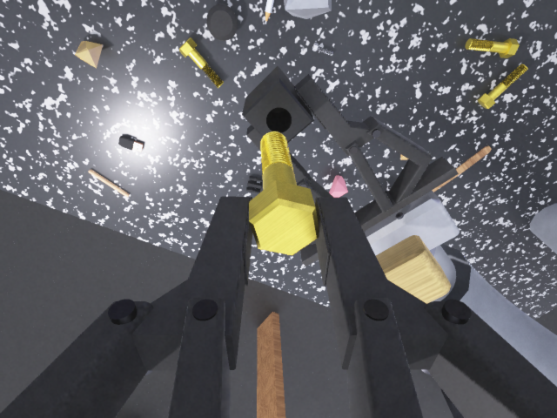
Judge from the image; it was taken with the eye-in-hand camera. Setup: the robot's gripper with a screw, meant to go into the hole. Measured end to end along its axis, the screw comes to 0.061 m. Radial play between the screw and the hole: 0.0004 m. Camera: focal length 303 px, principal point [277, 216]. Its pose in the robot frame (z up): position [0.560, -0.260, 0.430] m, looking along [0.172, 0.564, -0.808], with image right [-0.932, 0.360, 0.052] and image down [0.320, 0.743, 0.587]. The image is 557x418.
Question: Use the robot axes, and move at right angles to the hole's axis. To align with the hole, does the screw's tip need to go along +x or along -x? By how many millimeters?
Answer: 3.8 mm -x

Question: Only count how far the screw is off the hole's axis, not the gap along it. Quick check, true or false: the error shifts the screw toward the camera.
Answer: False

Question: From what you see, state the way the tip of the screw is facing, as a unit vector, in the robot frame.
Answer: [0.01, -0.02, -1.00]

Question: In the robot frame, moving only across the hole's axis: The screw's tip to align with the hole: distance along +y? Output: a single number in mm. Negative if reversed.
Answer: -1.9

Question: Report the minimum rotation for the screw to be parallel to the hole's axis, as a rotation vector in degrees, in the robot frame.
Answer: [3, 2, 0]

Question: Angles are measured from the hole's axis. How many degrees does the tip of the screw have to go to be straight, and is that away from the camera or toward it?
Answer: 2°, away from the camera

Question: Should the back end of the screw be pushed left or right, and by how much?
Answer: Left, 2°

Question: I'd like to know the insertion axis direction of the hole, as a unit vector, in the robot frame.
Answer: [-0.02, 0.03, -1.00]

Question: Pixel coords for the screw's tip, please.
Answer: [273, 143]

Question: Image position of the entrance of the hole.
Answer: [278, 120]

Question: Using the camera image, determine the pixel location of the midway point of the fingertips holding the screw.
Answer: [283, 212]

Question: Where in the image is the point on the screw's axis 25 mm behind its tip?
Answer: [277, 170]

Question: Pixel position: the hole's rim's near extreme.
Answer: [278, 107]

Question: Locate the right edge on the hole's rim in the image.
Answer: [291, 119]

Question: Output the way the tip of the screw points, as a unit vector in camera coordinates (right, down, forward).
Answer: [-0.07, -0.60, 0.80]

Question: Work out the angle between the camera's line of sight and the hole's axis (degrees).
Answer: 18

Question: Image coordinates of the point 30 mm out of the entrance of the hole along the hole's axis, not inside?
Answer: [281, 143]

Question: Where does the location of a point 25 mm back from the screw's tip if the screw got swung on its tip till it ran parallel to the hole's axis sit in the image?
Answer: [274, 168]

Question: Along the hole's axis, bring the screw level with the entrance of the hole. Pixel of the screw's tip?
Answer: [273, 127]
